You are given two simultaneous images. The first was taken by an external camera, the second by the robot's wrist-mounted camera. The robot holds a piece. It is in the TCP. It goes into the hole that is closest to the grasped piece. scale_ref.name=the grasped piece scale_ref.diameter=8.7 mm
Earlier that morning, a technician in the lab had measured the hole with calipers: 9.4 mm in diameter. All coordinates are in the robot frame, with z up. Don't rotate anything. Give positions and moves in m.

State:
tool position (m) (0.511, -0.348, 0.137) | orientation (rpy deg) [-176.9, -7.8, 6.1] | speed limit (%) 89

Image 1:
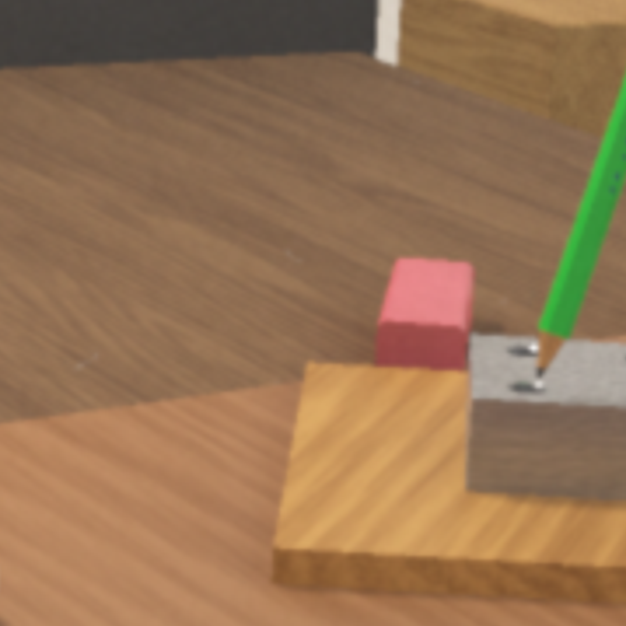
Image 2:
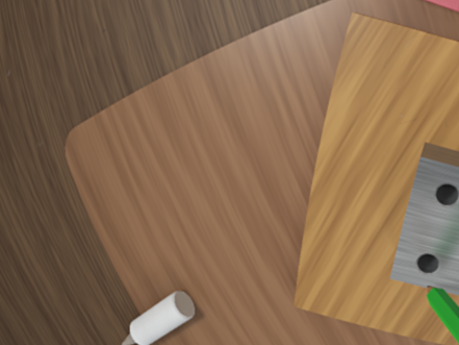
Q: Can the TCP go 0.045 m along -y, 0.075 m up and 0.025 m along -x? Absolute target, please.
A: (0.486, -0.393, 0.212)
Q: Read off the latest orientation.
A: [-176.9, -7.8, 6.1]
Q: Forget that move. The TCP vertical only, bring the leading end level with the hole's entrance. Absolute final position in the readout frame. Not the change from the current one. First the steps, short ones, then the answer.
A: Now at (0.511, -0.348, 0.137)
Move by (0.000, 0.000, -0.005)
x: 0.511 + 0.000 = 0.511
y: -0.348 + 0.000 = -0.348
z: 0.137 - 0.005 = 0.132
So: (0.511, -0.348, 0.132)
